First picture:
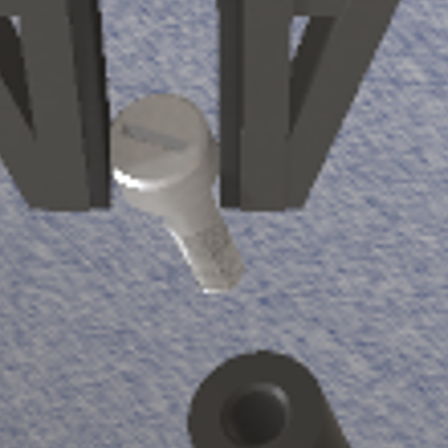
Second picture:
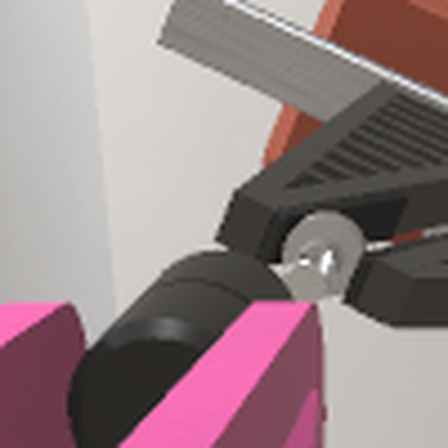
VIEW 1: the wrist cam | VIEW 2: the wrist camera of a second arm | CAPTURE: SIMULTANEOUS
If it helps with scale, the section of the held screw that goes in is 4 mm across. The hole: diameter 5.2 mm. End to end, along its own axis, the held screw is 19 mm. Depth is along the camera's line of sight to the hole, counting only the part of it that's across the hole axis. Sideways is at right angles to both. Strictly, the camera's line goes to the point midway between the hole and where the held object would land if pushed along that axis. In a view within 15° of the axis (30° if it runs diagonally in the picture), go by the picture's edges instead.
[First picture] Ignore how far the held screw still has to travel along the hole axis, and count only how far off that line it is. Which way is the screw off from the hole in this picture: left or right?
right

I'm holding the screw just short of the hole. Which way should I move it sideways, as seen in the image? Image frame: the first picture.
Left.

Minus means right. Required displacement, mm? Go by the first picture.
3.2 mm
